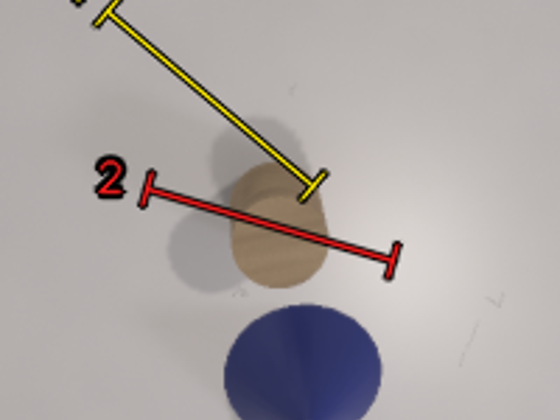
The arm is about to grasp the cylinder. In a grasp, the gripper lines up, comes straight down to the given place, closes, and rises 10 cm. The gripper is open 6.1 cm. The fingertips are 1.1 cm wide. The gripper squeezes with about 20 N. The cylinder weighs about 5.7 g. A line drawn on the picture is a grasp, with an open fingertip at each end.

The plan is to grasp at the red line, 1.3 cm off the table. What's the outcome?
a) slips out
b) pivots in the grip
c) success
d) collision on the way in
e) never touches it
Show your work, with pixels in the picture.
Open fingertips: [147, 189] and [392, 260]
Way in: clear.
The fingers overlap it by 1.1 cm from their tips.
Width at the pads: 2.1 cm
Once gripped, the pads press on it head-on.
Weight: about 5.7 g
Center of mass: [277, 224], 0.0 cm horizontally from the middle of where it's gripped
The pads can hold that.
Answer: c
